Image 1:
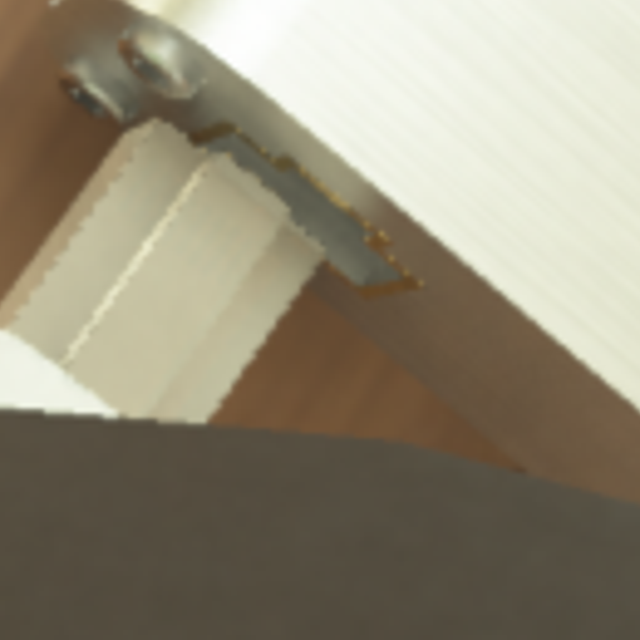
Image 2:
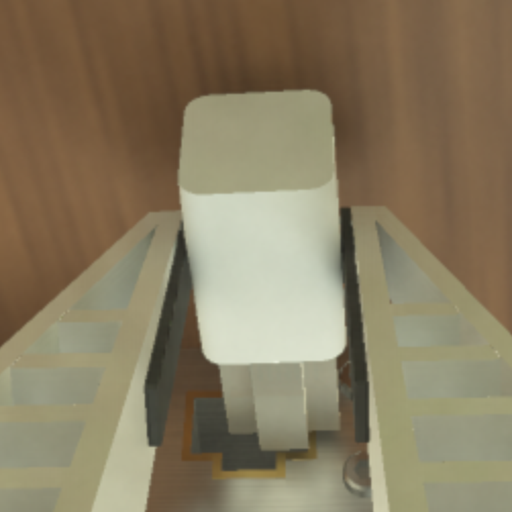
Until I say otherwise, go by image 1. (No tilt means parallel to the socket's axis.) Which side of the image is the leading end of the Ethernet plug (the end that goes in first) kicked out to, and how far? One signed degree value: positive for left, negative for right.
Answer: 2°

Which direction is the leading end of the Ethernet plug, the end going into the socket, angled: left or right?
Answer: left

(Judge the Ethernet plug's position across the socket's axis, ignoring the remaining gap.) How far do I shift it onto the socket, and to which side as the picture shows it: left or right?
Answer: 3.9 mm to the right

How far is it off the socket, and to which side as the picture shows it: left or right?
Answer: 3.9 mm to the left
